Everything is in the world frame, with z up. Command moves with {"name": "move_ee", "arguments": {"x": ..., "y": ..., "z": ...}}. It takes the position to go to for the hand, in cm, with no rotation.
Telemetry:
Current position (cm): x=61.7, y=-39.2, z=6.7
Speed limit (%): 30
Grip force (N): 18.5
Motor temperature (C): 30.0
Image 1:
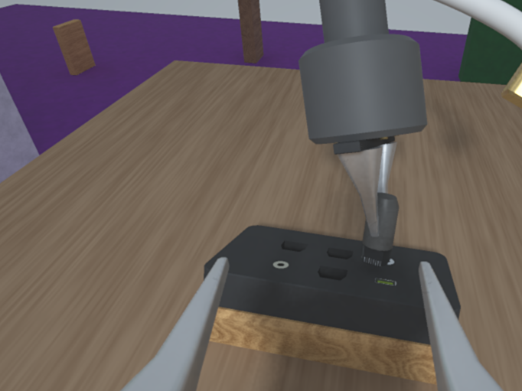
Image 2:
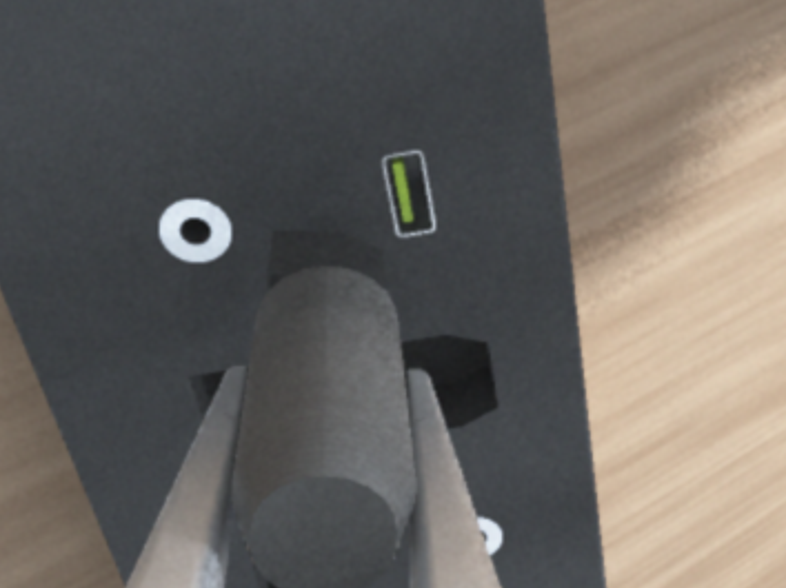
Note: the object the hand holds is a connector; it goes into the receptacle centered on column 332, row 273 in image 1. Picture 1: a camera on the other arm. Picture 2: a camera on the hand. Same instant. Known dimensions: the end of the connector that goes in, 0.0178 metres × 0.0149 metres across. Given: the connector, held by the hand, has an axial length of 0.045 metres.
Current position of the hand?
x=61.7, y=-39.2, z=6.7

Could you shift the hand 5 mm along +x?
{"name": "move_ee", "arguments": {"x": 62.2, "y": -39.2, "z": 6.7}}
